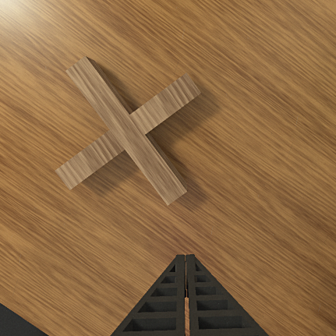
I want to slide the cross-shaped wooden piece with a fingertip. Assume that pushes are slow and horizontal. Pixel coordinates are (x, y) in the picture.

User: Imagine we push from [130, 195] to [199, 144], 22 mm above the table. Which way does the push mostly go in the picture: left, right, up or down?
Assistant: right

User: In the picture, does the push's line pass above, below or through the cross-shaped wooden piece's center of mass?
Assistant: Below it

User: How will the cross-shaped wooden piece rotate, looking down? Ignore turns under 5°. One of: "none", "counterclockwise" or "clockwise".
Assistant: counterclockwise
